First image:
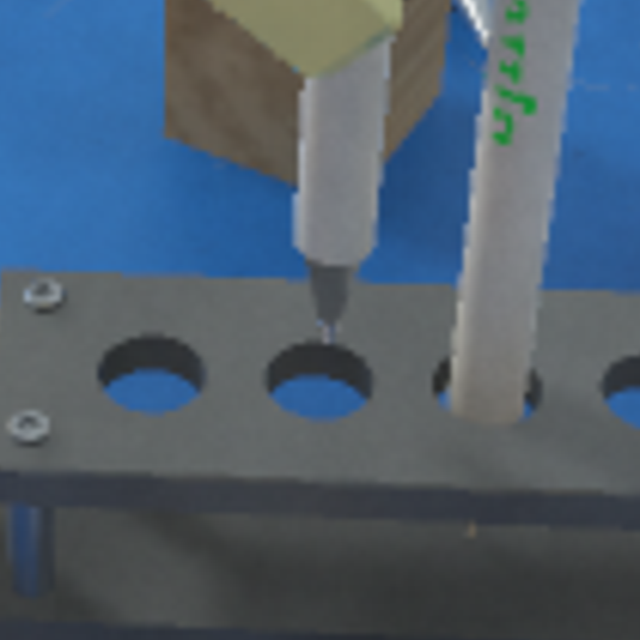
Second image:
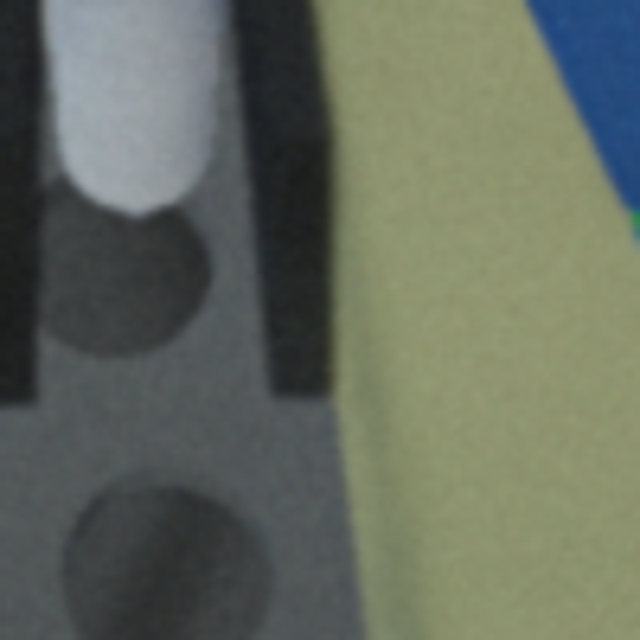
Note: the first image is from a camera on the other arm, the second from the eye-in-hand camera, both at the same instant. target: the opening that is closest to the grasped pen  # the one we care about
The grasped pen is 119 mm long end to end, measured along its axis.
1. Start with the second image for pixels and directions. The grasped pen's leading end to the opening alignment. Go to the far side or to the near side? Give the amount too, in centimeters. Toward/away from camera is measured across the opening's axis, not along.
0.07 cm to the near side

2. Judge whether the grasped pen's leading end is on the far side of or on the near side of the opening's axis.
Far side

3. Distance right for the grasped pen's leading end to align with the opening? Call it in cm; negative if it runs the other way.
-0.14
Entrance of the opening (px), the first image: [319, 380]
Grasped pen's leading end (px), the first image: [327, 341]
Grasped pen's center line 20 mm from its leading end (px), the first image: [337, 203]
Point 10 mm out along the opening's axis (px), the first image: [324, 314]
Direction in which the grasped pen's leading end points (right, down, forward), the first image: [0.00, 0.81, 0.58]
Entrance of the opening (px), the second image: [114, 257]
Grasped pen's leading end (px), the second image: [136, 212]
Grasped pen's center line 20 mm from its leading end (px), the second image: [135, 105]
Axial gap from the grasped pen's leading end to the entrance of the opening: 0.73 cm
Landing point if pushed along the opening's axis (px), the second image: [136, 246]
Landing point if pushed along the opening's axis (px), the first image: [323, 389]

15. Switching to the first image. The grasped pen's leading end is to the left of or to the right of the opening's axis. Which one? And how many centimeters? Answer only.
0.05 cm right

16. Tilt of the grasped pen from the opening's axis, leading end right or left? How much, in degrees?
0 deg
